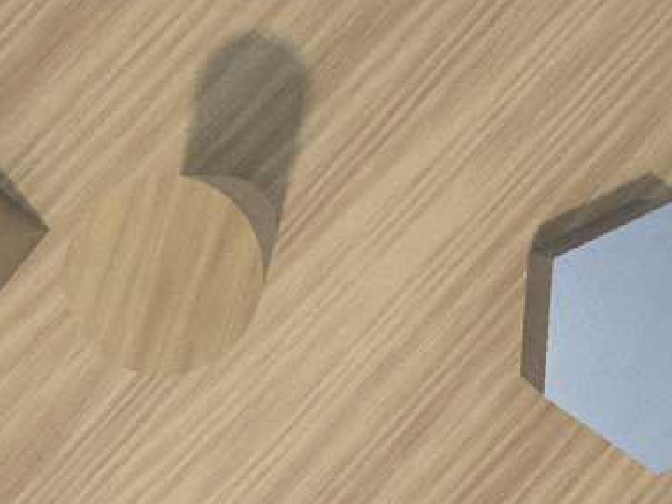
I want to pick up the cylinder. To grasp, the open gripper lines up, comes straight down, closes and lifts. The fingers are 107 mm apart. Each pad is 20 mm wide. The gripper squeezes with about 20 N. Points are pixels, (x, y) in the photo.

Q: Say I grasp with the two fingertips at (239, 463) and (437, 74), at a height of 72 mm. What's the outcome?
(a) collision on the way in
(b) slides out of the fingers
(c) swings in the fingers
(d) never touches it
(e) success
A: d
